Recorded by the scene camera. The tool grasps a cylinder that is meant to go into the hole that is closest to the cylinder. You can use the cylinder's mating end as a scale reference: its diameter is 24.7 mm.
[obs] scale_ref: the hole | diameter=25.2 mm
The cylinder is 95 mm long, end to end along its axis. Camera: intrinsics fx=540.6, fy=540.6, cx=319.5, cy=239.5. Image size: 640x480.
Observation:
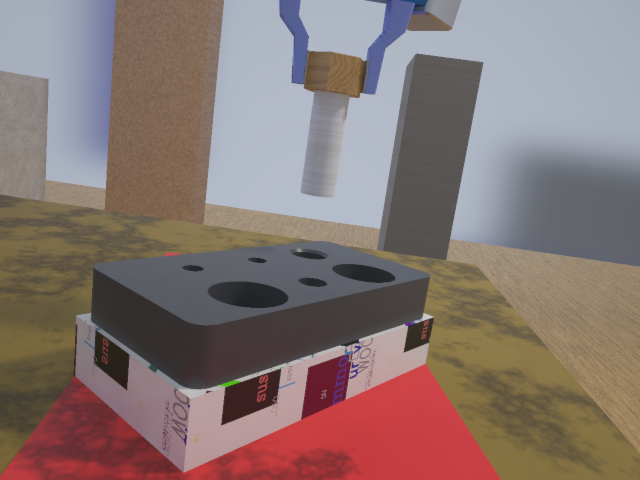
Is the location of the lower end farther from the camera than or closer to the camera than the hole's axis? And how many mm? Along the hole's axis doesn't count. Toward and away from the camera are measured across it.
Hard to tell from this view: somewhere between 8.0 mm closer and 6.0 mm farther. A closer look or another angle would help.
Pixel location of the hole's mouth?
[309, 253]
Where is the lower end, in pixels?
[317, 194]
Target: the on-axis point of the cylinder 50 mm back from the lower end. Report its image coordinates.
[327, 123]
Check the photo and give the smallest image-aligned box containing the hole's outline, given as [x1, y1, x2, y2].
[292, 249, 326, 258]
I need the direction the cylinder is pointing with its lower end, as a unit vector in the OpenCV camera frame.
[-0.14, 0.97, 0.20]
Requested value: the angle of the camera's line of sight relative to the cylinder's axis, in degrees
83°
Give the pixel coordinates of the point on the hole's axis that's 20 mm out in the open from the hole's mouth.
[312, 227]
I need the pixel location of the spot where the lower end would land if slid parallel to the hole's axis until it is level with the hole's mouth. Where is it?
[309, 253]
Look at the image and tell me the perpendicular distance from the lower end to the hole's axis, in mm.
0.0 mm
